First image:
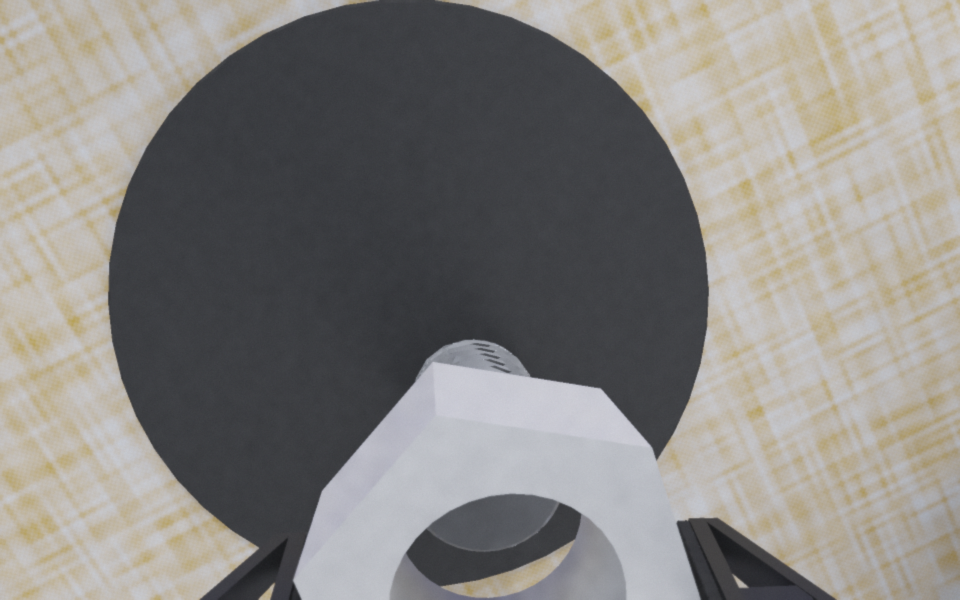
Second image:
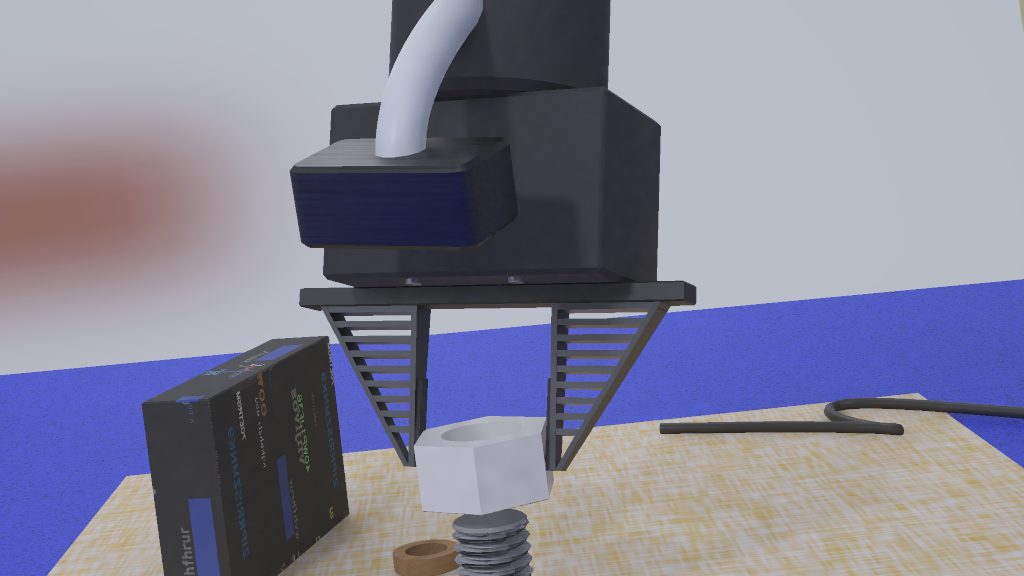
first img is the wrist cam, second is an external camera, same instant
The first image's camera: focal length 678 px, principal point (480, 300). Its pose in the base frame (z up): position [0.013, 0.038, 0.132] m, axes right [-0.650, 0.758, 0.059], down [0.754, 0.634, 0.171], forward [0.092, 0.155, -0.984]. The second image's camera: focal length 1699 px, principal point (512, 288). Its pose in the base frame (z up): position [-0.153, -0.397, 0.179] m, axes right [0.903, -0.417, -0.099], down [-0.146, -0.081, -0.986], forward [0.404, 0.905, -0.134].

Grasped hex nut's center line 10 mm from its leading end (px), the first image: (498, 552)
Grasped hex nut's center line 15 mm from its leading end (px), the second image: (483, 448)
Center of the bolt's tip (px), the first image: (486, 479)
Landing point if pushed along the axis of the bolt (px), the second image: (491, 516)
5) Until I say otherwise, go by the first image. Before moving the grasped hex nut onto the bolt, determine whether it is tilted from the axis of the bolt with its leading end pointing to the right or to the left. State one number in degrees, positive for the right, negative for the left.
-1
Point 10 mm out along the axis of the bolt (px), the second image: (486, 486)
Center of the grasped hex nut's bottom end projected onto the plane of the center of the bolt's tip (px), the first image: (486, 490)
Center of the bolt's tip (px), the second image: (489, 518)
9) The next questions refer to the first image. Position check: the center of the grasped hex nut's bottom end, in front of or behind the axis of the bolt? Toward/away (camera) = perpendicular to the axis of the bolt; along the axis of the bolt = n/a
Behind
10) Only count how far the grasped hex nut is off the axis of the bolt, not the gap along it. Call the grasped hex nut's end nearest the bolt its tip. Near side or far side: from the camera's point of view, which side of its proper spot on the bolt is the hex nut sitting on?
Far side
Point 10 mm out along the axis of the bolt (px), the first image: (491, 513)
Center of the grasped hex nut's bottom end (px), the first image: (489, 512)
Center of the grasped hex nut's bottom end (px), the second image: (489, 496)
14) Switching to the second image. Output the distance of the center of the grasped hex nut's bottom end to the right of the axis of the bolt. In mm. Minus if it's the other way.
1
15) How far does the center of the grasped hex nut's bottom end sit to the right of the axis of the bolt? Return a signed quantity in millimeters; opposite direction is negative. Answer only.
1
